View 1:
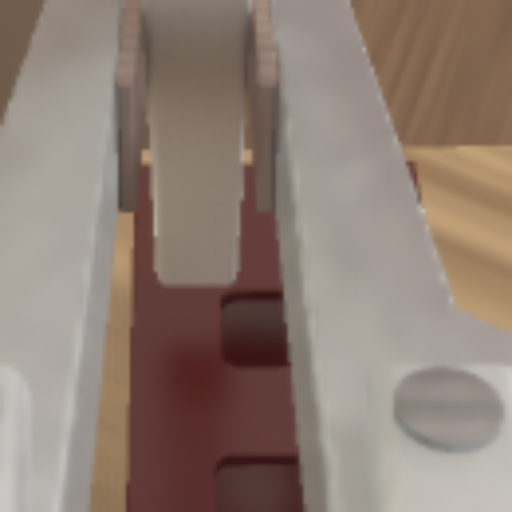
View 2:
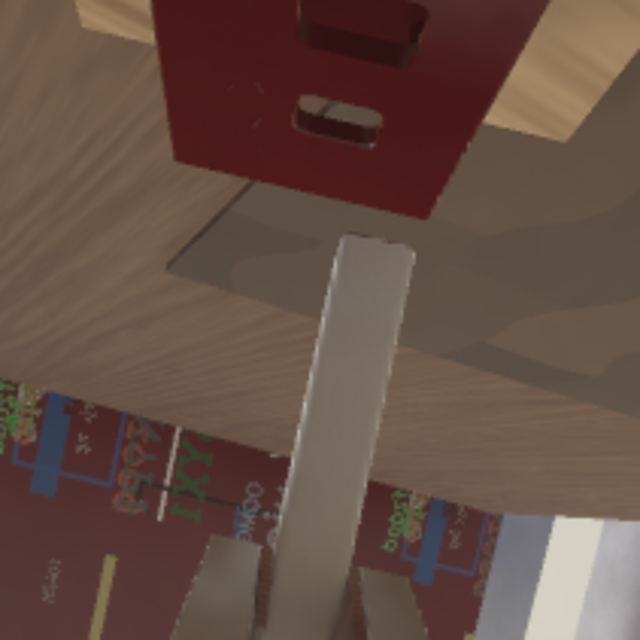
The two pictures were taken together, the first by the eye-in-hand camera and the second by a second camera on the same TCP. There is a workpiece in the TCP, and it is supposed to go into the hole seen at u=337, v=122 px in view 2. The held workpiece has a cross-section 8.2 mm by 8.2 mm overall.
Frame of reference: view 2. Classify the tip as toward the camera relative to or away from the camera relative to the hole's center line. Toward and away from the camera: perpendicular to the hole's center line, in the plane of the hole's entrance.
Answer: away

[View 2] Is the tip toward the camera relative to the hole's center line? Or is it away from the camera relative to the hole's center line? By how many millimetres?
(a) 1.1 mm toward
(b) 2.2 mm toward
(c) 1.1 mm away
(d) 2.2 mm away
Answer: d

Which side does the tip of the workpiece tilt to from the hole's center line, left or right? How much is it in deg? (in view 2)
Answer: 0 degrees

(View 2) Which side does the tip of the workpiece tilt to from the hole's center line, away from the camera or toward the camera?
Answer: away

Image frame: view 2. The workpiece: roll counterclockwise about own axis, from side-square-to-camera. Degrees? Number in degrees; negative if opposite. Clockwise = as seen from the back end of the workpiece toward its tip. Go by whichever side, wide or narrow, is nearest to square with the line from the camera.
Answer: -5
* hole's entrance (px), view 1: (263, 327)
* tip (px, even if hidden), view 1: (196, 250)
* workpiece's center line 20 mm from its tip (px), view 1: (196, 152)
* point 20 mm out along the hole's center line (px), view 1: (270, 217)
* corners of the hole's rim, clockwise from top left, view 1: (220, 291), (302, 290), (308, 365), (222, 366)
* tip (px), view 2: (374, 254)
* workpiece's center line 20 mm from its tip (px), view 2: (337, 429)
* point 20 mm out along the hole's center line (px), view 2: (296, 311)
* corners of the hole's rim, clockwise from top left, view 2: (298, 93), (384, 114), (372, 149), (293, 130)
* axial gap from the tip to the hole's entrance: 11.7 mm
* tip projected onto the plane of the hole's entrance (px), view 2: (399, 145)
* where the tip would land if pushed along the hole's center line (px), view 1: (196, 312)

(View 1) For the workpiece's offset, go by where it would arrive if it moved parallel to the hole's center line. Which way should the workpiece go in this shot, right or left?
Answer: It should go right.

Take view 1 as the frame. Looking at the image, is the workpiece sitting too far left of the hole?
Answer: Yes
